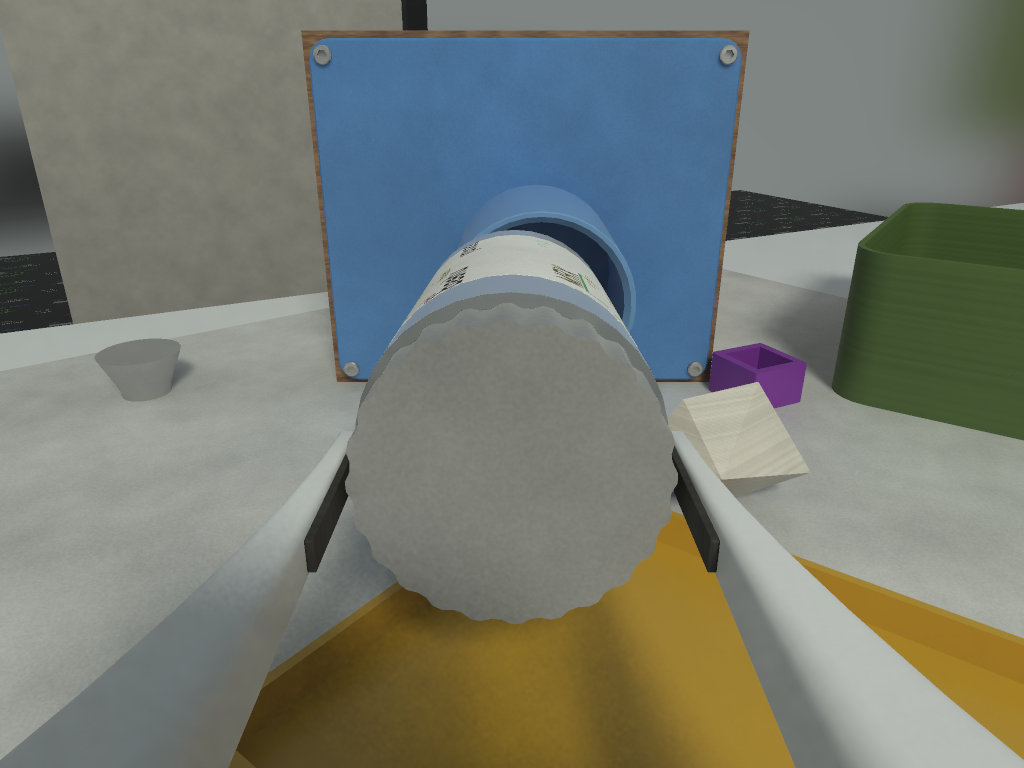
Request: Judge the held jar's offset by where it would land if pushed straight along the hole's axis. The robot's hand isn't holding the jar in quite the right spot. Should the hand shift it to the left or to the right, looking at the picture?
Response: It should shift it to the right.
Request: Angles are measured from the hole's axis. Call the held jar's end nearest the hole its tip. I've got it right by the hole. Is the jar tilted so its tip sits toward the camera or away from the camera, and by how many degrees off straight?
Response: Tip away from the camera, 5°
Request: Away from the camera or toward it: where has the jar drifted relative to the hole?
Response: Toward it
